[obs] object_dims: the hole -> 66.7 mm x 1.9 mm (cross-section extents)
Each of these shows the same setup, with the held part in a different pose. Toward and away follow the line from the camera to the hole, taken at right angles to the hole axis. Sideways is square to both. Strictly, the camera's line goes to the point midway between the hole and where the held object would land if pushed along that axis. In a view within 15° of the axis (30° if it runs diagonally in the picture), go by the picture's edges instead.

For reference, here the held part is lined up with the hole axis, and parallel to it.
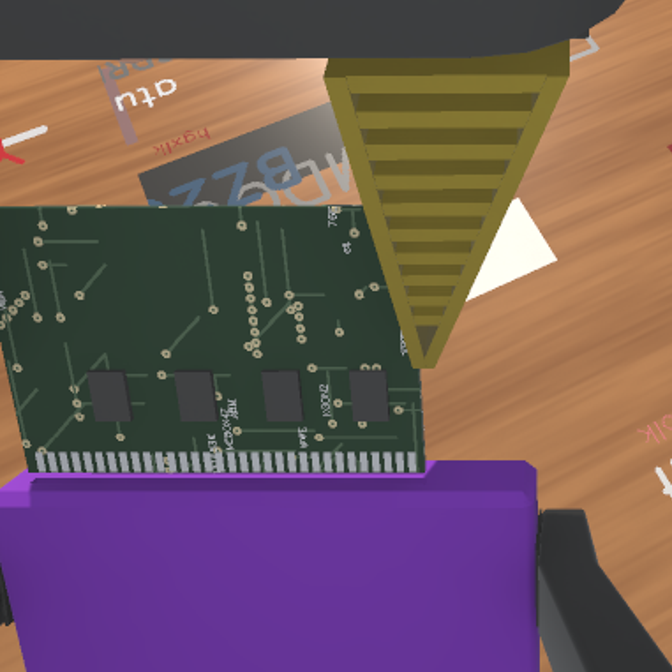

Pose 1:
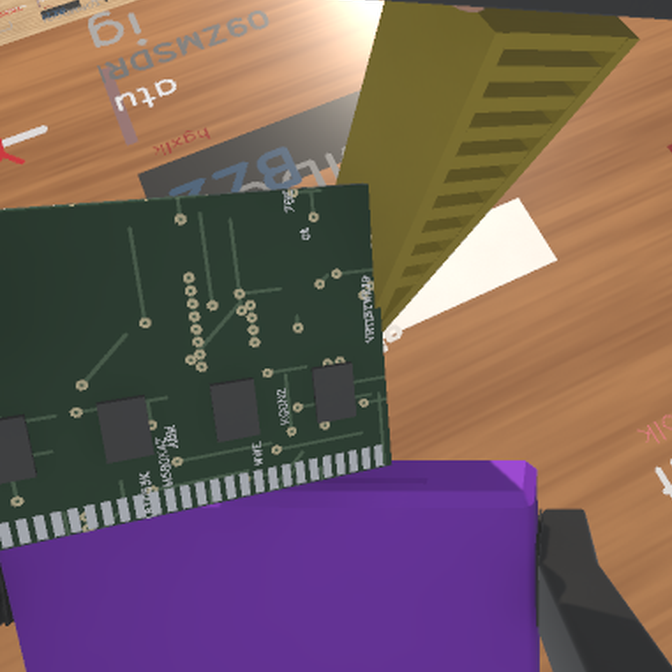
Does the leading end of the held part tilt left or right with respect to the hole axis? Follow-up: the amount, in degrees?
0°
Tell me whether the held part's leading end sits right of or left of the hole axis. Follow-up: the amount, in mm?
9.8 mm left
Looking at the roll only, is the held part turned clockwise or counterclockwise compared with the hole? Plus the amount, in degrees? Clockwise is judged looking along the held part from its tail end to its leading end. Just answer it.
28° counterclockwise
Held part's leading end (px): (163, 513)
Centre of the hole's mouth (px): (229, 480)

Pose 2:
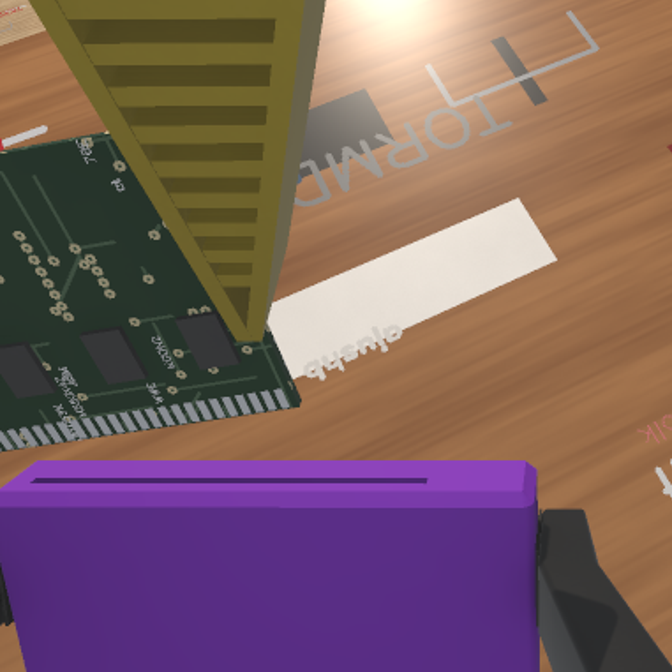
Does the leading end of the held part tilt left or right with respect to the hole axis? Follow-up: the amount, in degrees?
16° right
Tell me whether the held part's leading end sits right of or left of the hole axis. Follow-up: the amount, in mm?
18.4 mm left
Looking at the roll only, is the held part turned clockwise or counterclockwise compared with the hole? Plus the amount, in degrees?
0°
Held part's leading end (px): (92, 435)
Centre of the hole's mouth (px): (229, 480)

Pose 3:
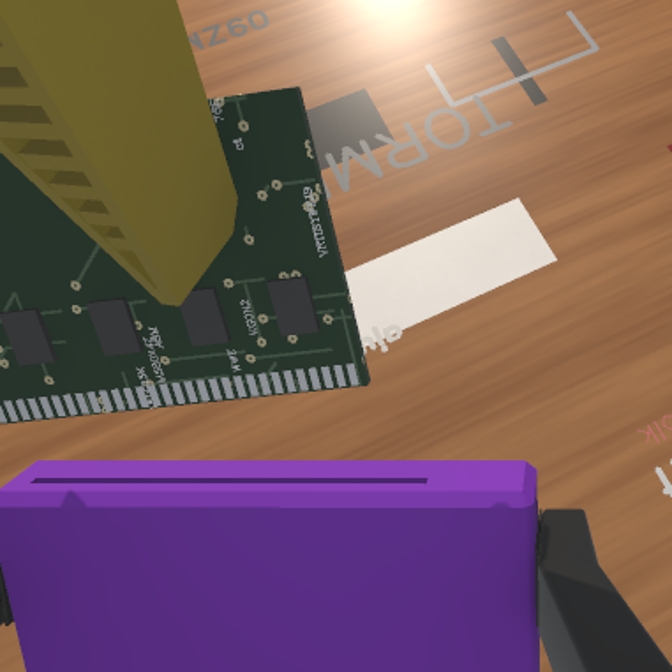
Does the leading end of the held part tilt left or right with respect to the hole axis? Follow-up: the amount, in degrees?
8° right
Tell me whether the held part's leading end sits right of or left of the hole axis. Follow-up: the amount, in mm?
7.7 mm left
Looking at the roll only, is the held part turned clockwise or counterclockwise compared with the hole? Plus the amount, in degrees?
2° clockwise
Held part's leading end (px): (166, 405)
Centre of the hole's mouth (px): (229, 480)

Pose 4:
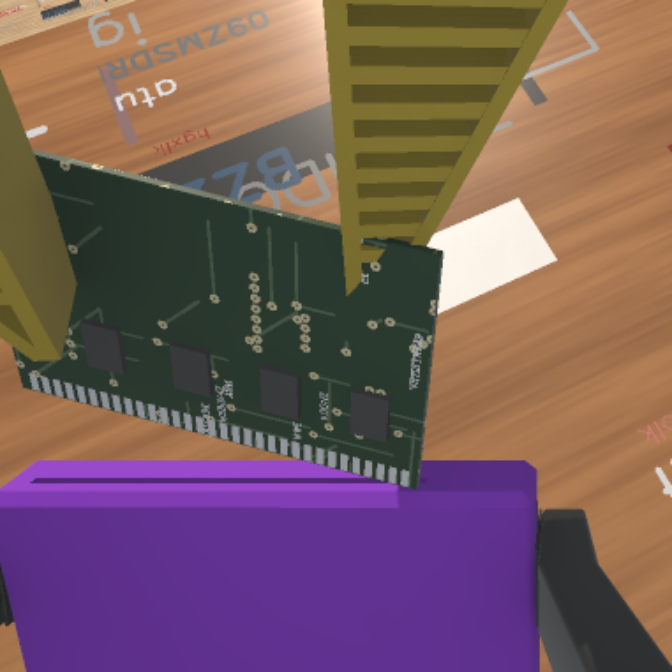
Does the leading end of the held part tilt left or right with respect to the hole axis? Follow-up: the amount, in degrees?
2° left
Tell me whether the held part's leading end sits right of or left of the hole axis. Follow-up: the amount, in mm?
0.5 mm left
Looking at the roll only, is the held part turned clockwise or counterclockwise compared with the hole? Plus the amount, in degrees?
8° clockwise
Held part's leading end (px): (220, 435)
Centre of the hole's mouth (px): (229, 480)

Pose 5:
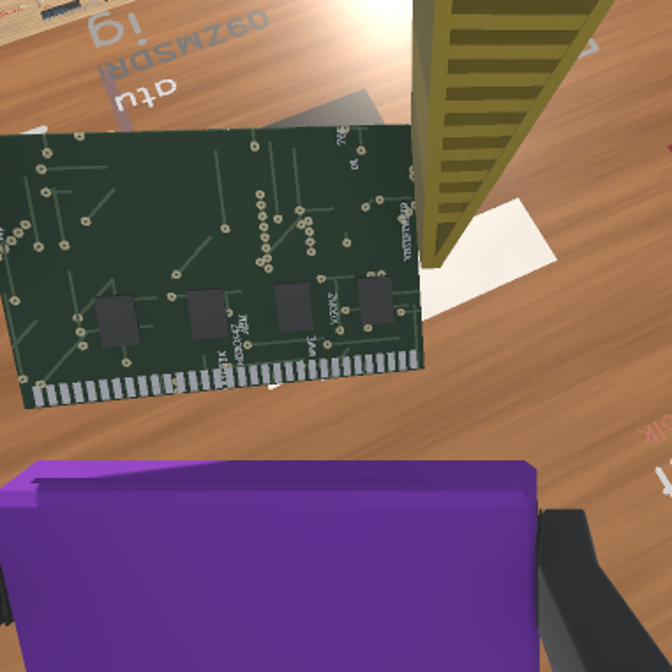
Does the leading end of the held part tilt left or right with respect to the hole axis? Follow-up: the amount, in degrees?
0°
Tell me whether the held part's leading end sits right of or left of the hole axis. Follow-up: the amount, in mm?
3.1 mm right
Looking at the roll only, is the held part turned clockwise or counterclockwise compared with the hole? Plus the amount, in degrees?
16° counterclockwise
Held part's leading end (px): (236, 386)
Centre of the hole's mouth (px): (229, 480)

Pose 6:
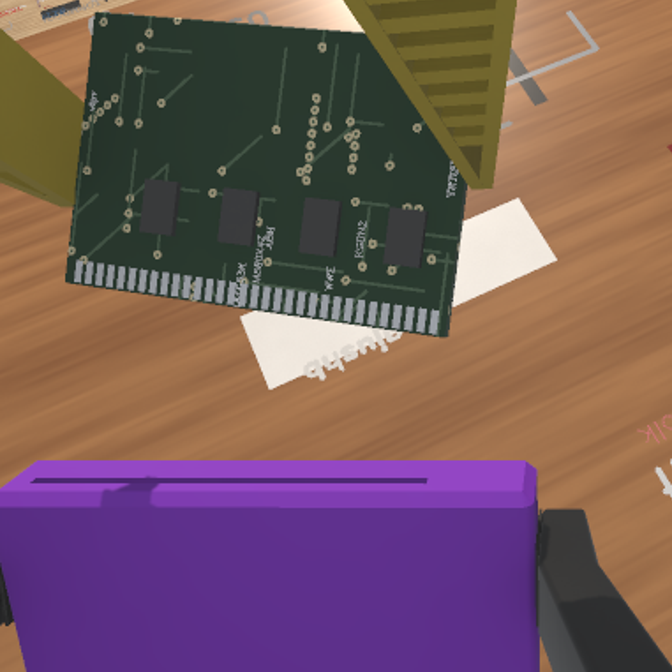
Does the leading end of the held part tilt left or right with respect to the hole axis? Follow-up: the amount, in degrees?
13° left
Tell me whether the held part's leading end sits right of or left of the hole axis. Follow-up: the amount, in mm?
6.3 mm right
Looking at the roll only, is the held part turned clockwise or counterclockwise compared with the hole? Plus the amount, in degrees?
11° clockwise
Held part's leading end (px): (248, 309)
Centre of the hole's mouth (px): (229, 480)

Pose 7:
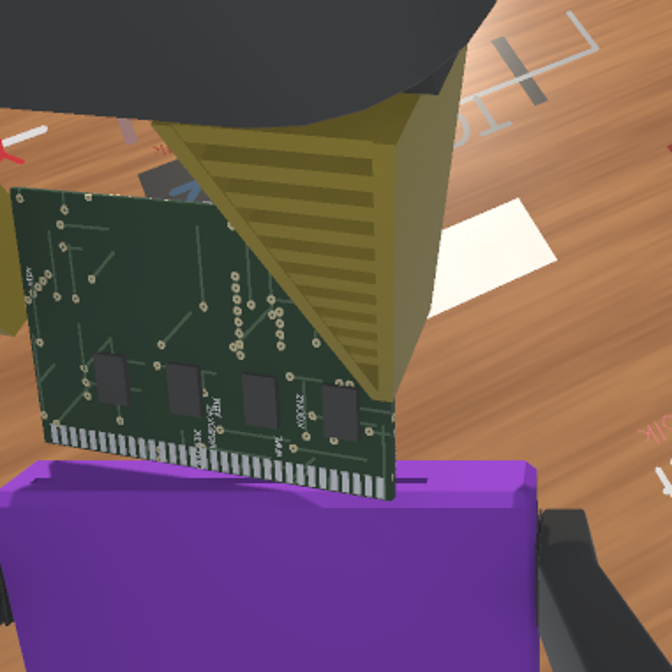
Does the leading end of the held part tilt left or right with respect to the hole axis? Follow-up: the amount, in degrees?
3° left
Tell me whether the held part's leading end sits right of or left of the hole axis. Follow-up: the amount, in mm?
2.4 mm left
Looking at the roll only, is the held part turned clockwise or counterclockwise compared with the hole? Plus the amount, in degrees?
14° clockwise
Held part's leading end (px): (212, 469)
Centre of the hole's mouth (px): (229, 480)
